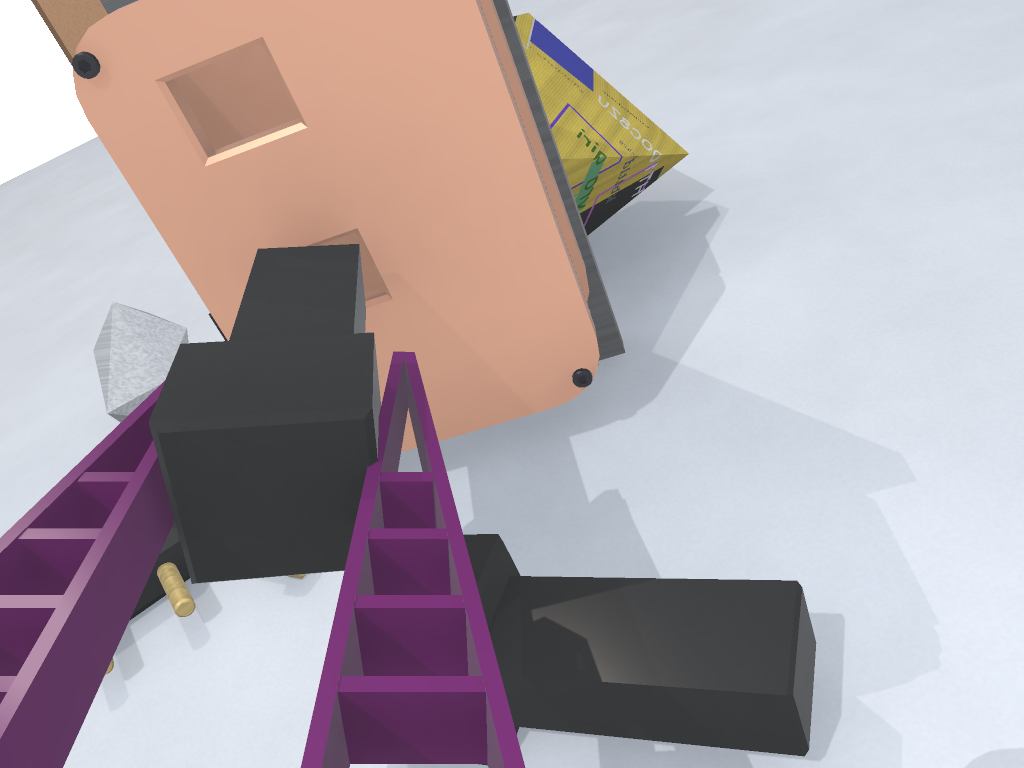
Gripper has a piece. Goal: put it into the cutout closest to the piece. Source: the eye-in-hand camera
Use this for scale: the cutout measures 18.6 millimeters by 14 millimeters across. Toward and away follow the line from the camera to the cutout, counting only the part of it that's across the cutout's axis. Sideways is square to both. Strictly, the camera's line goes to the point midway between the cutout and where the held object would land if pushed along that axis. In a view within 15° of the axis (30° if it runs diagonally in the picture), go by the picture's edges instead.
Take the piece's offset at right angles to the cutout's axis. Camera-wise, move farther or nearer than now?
Farther
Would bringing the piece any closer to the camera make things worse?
Yes
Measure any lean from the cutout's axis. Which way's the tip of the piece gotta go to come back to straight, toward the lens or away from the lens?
Toward
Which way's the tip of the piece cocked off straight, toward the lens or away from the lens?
Away
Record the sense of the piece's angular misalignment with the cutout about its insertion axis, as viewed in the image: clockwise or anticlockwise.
clockwise
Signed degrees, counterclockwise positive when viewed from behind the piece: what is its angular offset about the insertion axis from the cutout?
-20
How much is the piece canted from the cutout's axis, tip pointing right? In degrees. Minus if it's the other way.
-5
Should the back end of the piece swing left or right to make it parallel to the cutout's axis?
left
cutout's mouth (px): x=327, y=281
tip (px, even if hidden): x=313, y=278
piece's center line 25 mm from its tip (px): x=303, y=343
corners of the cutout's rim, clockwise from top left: x=266, y=265, x=355, y=234, x=386, y=296, x=301, y=324
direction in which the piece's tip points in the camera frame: [-0.12, -0.52, 0.84]
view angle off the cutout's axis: 29°
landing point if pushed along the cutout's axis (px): x=319, y=265
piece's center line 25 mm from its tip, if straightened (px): x=285, y=349
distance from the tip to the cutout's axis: 0.3 cm
